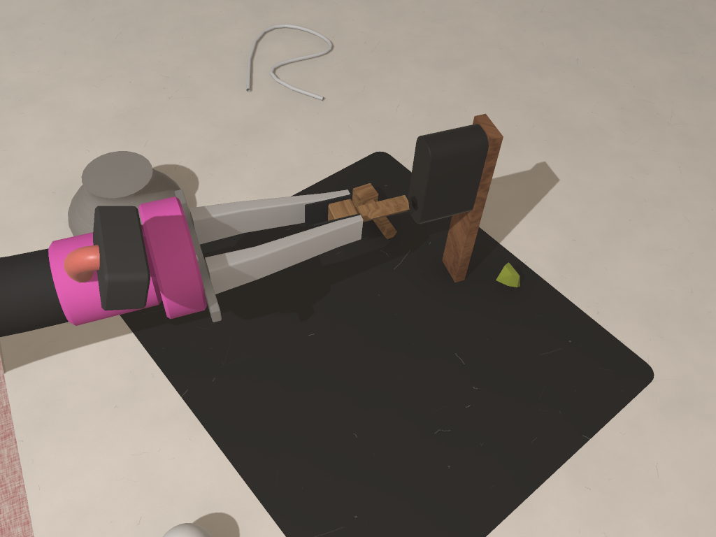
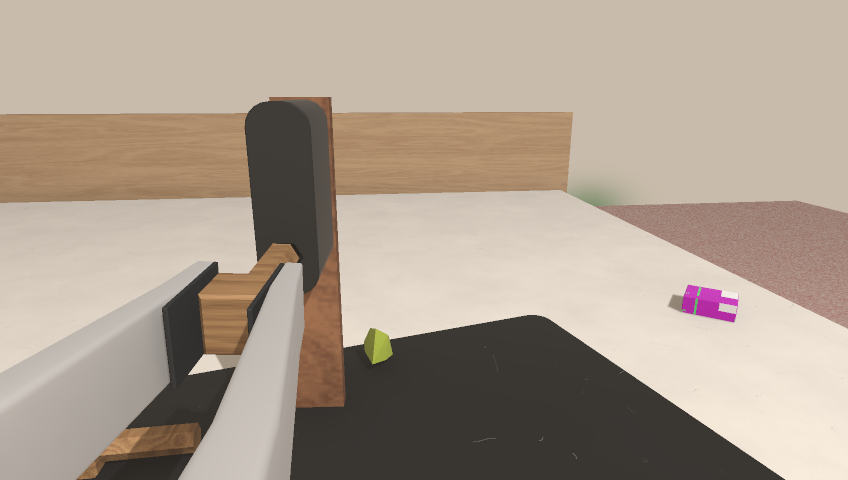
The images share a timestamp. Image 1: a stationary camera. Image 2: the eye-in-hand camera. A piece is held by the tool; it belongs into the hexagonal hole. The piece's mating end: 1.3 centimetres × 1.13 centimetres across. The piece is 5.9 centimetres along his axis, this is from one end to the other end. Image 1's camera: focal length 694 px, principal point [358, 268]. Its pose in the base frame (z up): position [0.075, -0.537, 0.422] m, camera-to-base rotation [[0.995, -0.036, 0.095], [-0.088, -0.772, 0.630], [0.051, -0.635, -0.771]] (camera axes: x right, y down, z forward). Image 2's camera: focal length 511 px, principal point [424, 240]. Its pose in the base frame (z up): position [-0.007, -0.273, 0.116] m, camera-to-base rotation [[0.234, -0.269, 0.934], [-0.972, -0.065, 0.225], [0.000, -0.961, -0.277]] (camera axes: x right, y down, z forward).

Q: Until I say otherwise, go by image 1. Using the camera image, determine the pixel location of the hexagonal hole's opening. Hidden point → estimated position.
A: [414, 202]
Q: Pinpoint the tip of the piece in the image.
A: [405, 203]
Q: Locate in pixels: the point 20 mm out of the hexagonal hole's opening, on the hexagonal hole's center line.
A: [390, 208]
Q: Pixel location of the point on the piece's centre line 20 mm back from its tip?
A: [381, 209]
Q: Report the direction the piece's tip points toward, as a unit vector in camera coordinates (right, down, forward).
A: [0.93, -0.25, 0.25]
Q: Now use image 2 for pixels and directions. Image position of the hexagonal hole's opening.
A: [286, 257]
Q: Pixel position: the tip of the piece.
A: [282, 257]
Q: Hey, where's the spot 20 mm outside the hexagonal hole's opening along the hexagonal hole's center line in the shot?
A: [274, 274]
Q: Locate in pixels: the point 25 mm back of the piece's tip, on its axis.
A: [265, 281]
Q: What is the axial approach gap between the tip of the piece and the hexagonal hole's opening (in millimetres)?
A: 7.6 mm
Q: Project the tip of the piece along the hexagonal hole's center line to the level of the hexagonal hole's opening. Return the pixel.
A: [286, 251]
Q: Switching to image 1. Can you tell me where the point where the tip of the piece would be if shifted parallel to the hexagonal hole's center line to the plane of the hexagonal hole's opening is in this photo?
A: [415, 200]
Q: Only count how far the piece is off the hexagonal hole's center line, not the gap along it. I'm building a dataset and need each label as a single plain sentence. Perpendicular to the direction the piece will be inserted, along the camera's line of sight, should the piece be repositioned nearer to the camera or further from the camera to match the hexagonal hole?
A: It should be repositioned further from the camera.
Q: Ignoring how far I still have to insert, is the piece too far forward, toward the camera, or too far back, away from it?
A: It's too far forward.
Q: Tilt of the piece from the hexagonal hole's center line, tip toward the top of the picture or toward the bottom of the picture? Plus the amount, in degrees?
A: up, 0.4°
